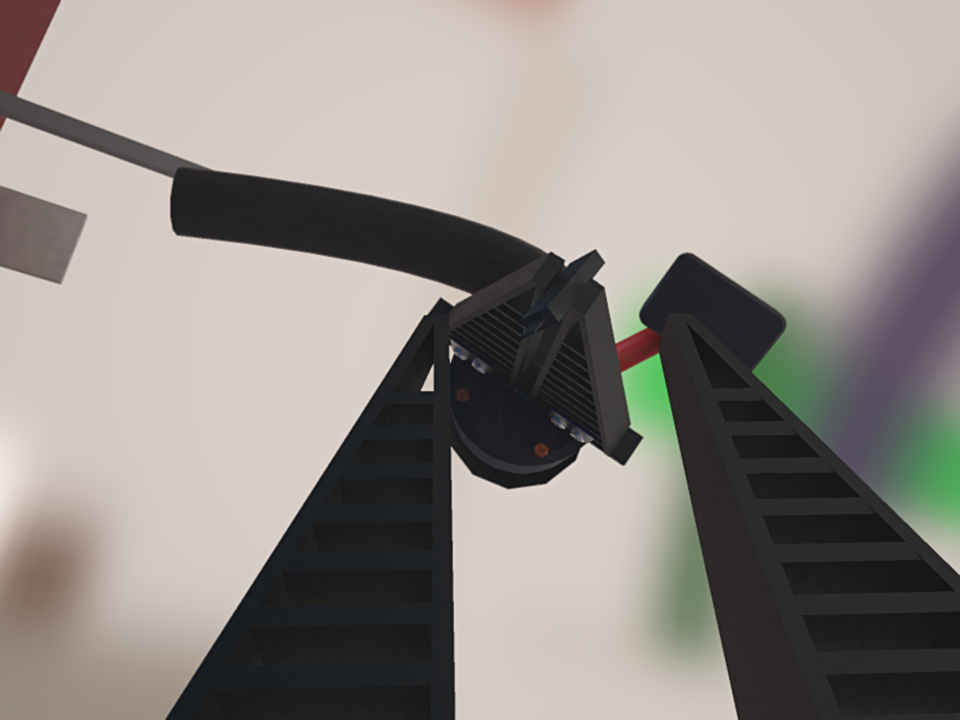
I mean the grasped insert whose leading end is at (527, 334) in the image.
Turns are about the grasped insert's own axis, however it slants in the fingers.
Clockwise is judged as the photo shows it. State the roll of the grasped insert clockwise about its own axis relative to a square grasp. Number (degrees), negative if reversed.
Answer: 25
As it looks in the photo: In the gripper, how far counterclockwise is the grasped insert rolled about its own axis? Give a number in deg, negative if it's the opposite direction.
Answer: -25
